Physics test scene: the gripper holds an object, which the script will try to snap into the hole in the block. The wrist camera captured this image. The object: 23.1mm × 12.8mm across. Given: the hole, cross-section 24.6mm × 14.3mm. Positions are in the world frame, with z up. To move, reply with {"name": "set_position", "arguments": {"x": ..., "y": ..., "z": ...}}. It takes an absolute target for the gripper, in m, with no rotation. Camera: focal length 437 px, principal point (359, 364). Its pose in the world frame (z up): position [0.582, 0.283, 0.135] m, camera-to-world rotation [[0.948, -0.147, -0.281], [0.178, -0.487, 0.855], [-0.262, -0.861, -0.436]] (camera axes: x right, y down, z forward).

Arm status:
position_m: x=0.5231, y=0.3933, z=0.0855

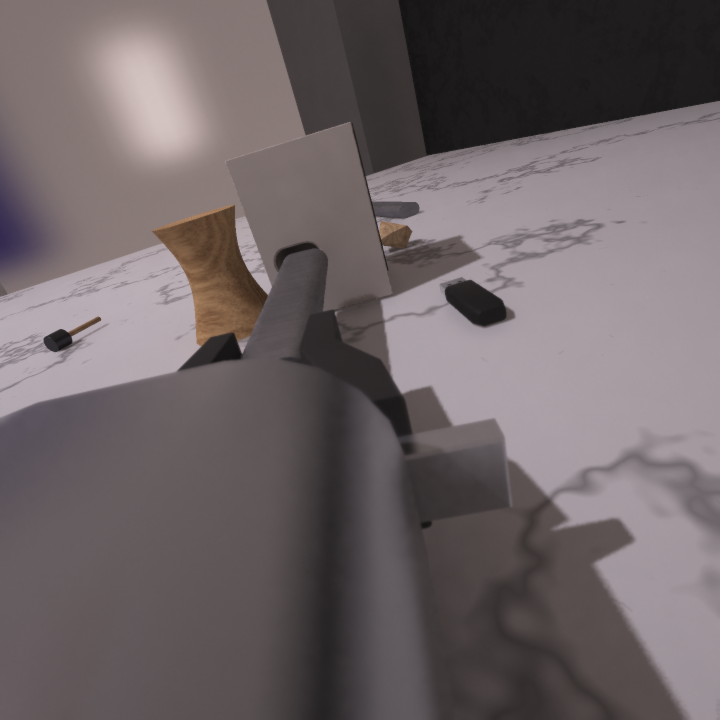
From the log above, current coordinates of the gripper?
x=0.5231, y=0.3933, z=0.0855
